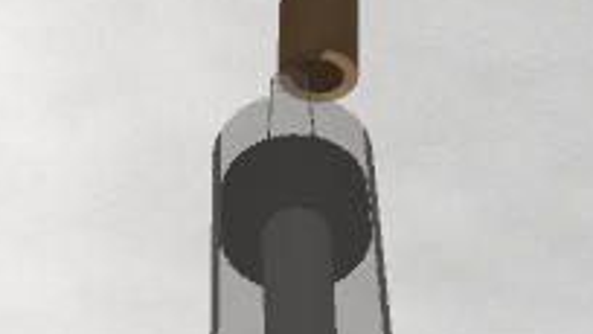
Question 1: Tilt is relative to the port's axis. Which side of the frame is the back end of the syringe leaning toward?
Right

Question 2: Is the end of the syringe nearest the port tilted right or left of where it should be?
left

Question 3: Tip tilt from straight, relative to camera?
16° away from the camera.

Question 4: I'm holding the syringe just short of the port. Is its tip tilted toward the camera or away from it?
Away from the camera.

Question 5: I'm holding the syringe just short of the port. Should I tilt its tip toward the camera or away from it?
Toward the camera.

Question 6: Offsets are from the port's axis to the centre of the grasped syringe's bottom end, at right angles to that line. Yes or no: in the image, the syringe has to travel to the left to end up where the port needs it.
No
